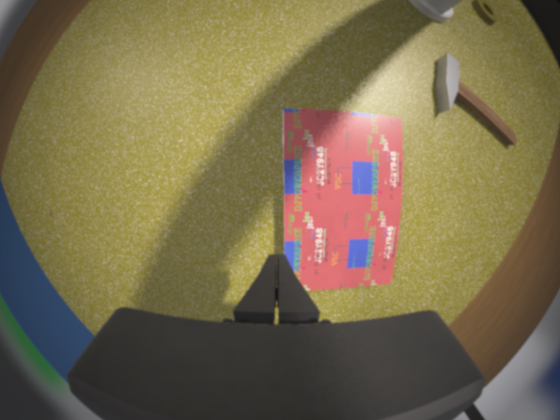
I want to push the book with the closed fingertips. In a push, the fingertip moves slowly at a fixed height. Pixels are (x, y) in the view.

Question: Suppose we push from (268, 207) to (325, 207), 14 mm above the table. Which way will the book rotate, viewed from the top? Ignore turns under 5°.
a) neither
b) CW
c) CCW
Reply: a
